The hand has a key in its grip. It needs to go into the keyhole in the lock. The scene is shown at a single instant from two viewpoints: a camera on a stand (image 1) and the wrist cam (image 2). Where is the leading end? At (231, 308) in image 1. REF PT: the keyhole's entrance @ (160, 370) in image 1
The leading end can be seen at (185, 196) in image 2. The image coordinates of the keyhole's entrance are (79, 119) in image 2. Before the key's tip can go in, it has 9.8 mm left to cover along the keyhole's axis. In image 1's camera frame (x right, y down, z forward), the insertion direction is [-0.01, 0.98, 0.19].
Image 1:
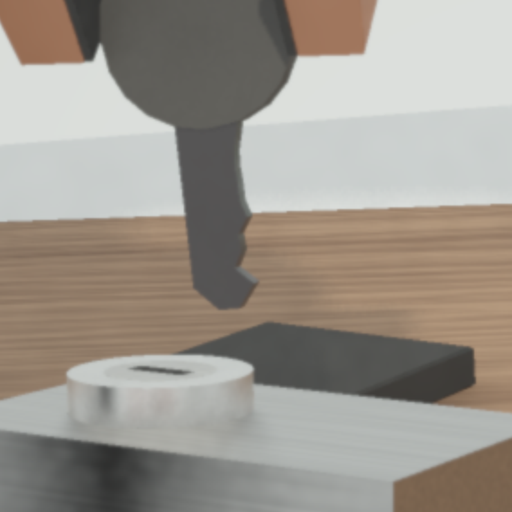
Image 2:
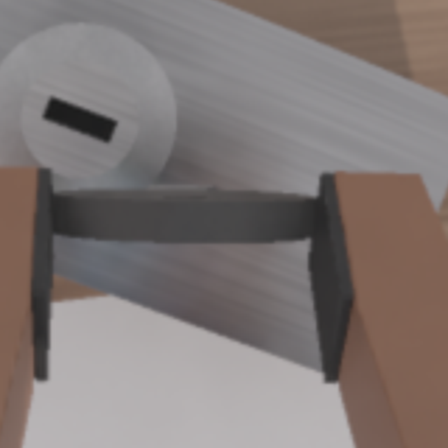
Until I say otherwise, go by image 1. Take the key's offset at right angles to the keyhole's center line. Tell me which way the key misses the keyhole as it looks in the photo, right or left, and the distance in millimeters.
Right, 9.1 millimeters
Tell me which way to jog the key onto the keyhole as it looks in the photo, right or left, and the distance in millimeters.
Left, 9.1 millimeters
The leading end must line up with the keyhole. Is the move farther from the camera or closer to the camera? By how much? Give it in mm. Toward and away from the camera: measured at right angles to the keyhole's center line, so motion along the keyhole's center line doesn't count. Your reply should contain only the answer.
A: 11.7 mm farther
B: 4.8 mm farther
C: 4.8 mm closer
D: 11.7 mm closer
A
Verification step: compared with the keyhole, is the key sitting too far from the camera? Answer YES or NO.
NO
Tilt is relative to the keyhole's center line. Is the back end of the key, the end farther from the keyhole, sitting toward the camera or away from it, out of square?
Away from it
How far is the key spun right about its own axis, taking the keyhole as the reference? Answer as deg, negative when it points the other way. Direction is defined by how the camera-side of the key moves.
+20
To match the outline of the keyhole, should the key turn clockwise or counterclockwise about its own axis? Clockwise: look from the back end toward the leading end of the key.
Clockwise
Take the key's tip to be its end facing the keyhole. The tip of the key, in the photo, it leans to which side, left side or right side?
right
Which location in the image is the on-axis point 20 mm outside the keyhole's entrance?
(156, 216)
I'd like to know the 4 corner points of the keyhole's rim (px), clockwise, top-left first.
(125, 369), (140, 365), (195, 371), (181, 375)
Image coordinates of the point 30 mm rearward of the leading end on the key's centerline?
(203, 65)
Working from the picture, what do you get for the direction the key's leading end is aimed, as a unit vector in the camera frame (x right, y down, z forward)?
[0.09, 0.99, 0.14]
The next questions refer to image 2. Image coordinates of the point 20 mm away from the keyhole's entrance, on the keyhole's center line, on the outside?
(84, 125)
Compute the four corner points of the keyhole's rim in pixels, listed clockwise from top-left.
(50, 95), (118, 120), (109, 144), (41, 118)
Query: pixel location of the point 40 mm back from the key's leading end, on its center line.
(183, 217)
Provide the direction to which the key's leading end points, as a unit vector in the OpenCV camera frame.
[0.02, -0.15, 0.99]
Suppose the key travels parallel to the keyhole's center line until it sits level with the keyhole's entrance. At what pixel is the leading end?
(177, 189)
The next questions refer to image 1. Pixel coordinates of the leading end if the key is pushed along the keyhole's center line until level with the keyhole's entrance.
(233, 385)
